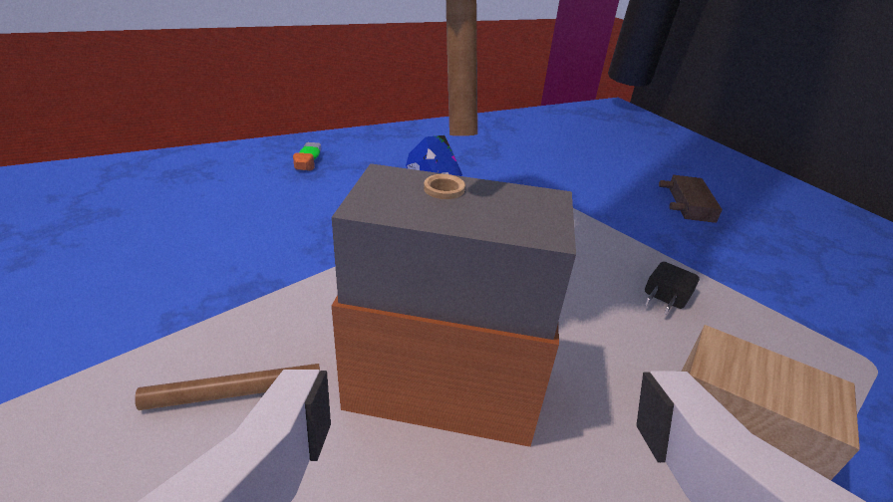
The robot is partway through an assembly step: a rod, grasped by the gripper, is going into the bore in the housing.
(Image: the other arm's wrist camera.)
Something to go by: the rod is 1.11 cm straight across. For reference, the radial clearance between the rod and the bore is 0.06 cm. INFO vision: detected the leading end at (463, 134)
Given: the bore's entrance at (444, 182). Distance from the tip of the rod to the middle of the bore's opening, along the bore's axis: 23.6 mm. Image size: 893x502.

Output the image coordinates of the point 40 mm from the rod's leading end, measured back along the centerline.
(461, 22)
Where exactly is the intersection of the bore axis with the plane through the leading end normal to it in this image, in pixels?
(448, 129)
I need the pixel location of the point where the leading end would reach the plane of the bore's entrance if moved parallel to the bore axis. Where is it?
(458, 188)
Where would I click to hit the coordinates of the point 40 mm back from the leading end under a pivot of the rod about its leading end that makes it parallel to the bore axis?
(473, 24)
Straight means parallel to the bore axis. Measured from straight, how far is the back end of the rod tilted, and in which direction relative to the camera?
16°, away from the camera
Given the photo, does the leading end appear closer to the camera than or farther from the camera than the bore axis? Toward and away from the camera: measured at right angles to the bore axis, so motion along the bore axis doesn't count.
Closer
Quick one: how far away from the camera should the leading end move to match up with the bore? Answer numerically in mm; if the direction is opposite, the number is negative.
3.6
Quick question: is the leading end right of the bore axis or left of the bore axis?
Right
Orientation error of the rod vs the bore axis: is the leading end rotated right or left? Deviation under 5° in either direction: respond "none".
Right
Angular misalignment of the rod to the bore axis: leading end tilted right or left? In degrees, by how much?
Right, 6°
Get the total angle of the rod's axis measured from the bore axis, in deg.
17°
